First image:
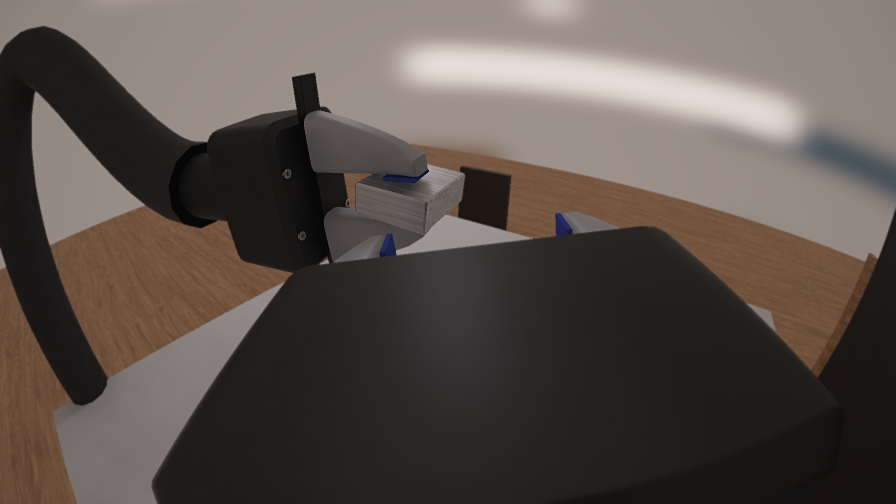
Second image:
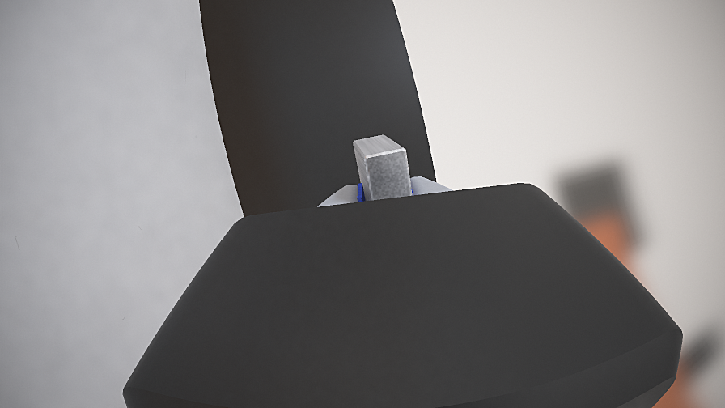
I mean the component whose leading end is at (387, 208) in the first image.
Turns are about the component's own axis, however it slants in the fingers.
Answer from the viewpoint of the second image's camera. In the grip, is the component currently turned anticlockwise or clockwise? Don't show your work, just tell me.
Anticlockwise

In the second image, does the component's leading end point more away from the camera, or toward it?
Away

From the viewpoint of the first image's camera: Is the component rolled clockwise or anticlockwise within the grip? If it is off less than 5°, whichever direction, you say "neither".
Clockwise

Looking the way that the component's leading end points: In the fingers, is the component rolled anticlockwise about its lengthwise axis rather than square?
Yes

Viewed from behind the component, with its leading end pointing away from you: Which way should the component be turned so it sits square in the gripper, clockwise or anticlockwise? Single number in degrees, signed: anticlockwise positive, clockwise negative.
-10
